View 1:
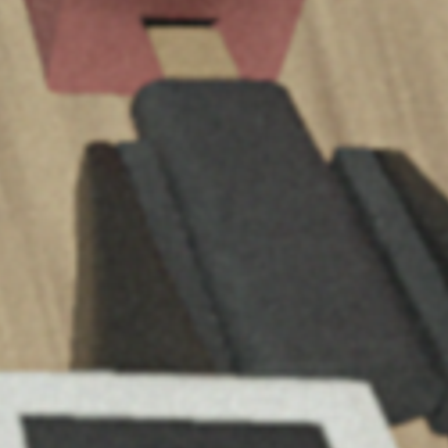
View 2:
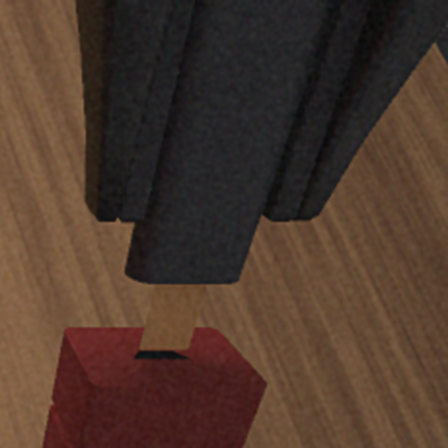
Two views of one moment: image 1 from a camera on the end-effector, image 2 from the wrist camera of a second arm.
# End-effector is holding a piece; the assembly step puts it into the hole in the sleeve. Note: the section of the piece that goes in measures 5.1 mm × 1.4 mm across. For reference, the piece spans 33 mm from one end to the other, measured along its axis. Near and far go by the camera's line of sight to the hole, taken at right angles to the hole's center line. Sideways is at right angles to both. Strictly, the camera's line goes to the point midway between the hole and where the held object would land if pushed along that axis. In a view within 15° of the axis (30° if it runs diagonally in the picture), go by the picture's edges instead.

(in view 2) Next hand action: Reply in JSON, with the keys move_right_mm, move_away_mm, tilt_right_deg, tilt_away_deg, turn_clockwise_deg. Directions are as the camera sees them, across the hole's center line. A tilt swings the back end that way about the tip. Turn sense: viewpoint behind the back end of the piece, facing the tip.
{"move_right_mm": 0.0, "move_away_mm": 0.0, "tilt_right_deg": 0, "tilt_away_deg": 0, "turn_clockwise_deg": 0}
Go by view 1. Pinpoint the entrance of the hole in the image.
(176, 27)
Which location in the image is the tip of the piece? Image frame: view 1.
(179, 36)
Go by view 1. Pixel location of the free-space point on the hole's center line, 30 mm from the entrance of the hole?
(310, 344)
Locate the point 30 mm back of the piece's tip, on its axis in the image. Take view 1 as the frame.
(316, 359)
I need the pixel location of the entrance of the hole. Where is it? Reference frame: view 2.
(158, 354)
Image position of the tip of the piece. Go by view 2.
(161, 346)
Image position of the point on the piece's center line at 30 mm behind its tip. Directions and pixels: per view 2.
(250, 21)
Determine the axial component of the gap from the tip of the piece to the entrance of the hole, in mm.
1 mm
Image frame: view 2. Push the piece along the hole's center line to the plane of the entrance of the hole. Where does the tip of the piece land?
(158, 354)
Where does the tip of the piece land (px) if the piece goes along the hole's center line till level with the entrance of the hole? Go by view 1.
(176, 27)
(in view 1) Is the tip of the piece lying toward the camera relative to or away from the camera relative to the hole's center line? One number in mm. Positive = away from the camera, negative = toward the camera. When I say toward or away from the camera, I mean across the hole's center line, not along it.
0
